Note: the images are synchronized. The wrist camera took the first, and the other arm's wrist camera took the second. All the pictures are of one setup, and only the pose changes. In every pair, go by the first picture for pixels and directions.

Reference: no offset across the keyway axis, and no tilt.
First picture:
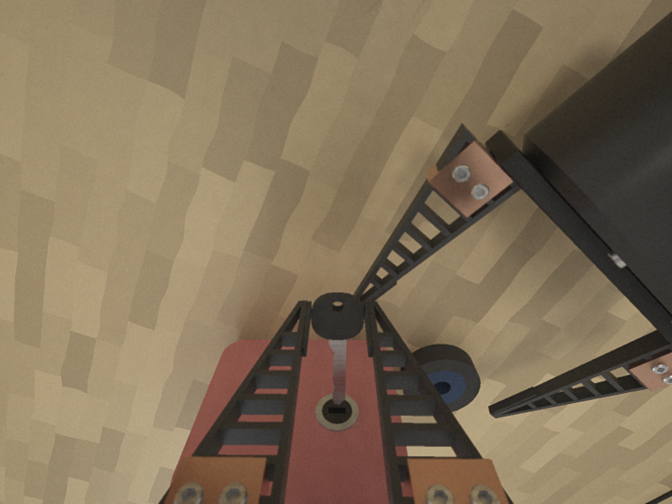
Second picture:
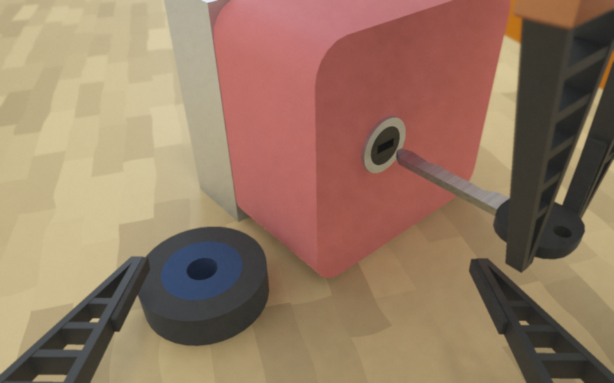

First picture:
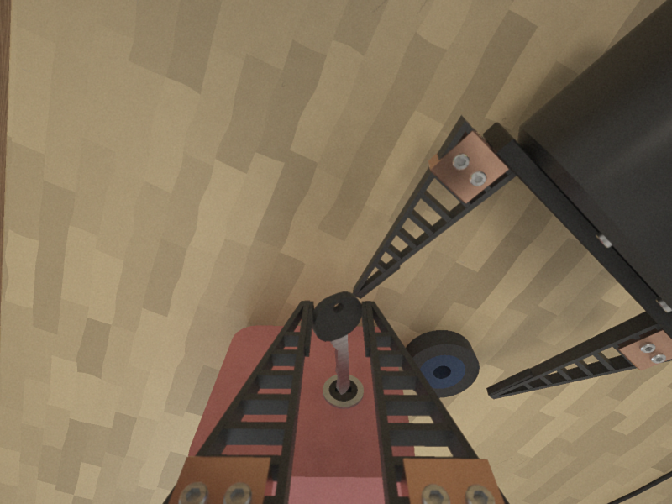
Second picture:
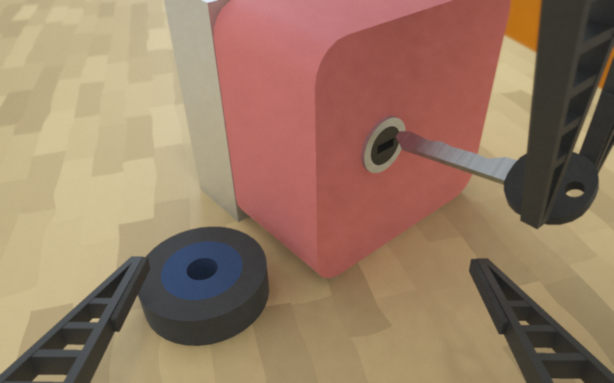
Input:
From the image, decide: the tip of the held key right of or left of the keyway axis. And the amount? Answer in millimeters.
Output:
left, 0.5 mm

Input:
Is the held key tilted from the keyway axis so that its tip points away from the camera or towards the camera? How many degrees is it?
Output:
away, 6°

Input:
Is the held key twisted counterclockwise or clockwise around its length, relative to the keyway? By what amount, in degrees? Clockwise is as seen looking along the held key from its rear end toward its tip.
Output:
counterclockwise, 28°

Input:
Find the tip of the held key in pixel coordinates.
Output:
[342, 391]

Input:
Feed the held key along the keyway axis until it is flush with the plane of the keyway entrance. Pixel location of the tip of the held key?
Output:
[341, 398]

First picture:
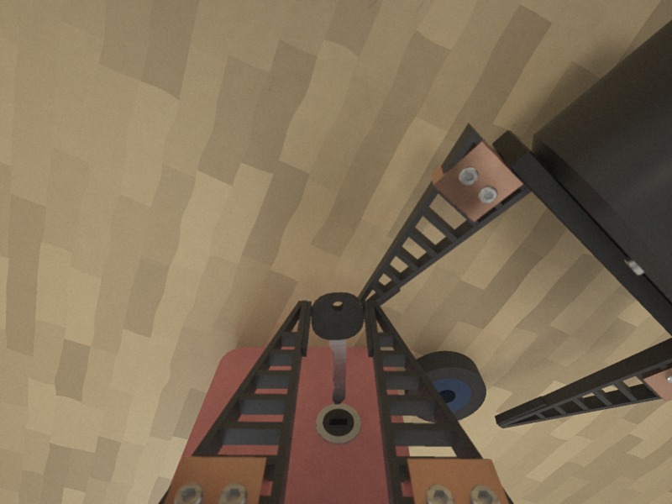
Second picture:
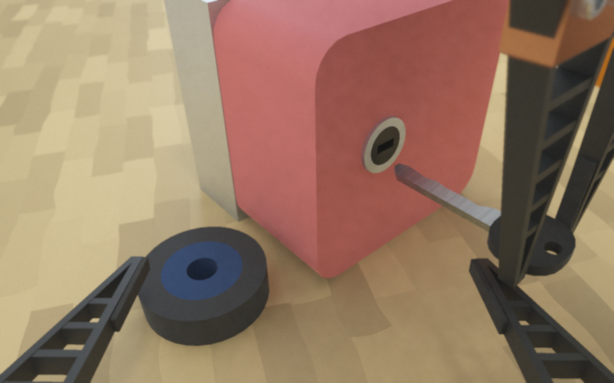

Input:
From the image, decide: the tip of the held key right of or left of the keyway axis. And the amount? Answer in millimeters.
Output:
left, 0.6 mm

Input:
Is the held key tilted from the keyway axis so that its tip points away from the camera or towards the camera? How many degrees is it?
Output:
0°

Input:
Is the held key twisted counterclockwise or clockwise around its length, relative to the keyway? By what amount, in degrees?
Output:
counterclockwise, 6°

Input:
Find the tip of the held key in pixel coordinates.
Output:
[337, 402]

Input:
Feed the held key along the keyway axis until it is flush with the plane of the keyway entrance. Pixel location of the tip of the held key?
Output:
[337, 409]

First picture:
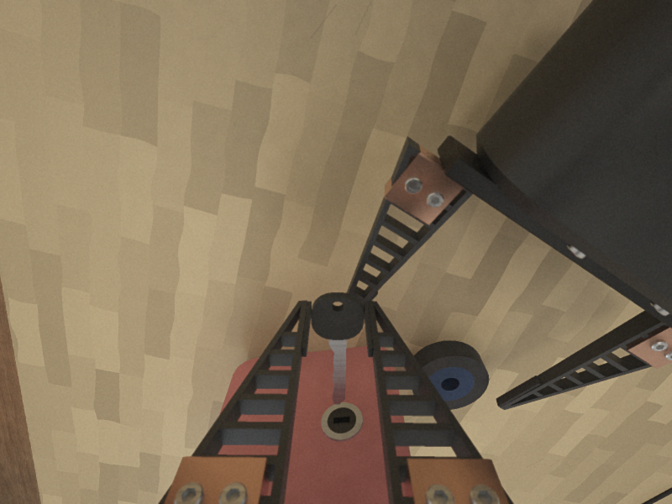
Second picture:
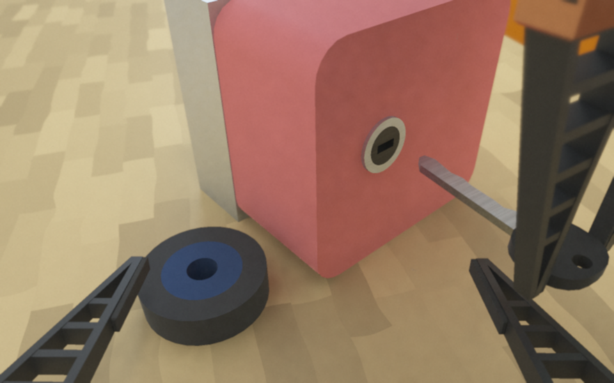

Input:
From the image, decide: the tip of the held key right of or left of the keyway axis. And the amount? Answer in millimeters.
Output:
left, 0.3 mm

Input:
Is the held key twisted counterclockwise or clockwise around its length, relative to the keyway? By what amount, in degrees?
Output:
0°

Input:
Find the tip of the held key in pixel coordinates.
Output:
[337, 402]

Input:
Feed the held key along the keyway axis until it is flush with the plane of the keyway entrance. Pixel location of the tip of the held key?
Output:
[341, 423]
